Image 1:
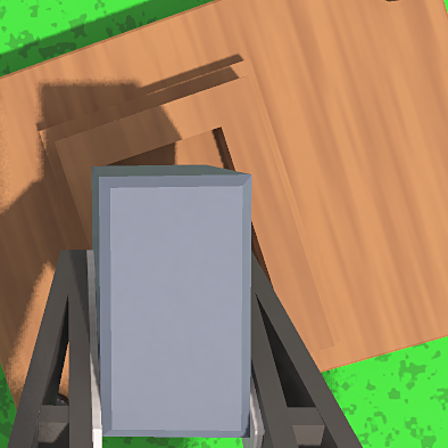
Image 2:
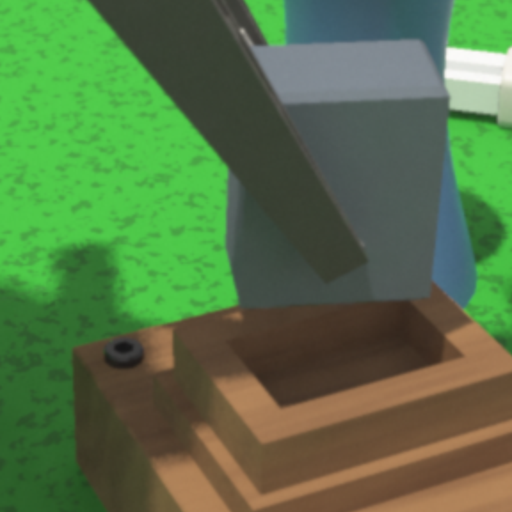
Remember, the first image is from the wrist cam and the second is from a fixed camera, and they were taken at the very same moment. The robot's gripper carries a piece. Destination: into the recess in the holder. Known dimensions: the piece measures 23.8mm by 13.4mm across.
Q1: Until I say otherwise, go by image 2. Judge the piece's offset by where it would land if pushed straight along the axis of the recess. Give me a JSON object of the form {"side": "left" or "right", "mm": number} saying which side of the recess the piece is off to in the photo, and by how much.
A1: {"side": "left", "mm": 2.8}
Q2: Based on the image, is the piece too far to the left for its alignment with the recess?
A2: Yes
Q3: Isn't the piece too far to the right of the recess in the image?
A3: No
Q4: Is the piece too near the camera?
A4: No
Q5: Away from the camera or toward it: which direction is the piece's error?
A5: Away from the camera.
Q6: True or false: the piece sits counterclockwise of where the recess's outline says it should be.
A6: False.
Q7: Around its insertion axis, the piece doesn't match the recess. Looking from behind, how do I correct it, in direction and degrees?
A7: Counter-clockwise by 18°
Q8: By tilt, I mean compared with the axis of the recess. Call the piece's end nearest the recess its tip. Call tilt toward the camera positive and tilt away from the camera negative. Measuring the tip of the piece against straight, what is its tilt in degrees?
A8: -2°
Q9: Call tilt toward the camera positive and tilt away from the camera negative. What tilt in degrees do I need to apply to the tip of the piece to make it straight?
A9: +2°
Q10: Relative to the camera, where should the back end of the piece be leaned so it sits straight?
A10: Away from the camera
